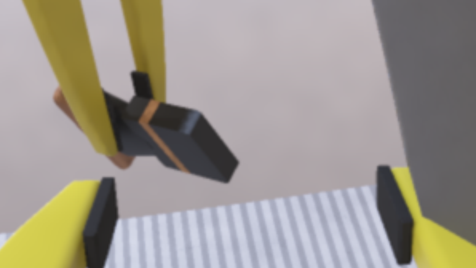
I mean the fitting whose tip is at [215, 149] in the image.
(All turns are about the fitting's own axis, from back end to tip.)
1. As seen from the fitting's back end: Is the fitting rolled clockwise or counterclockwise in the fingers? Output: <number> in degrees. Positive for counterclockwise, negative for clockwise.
-28
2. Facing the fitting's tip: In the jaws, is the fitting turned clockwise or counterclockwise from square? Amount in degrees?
counterclockwise, 28°
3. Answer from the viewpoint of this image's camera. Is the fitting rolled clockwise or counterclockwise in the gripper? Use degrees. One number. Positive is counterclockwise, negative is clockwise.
+28
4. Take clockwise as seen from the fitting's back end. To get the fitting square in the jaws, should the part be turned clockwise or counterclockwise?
counterclockwise
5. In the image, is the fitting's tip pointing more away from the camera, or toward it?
toward
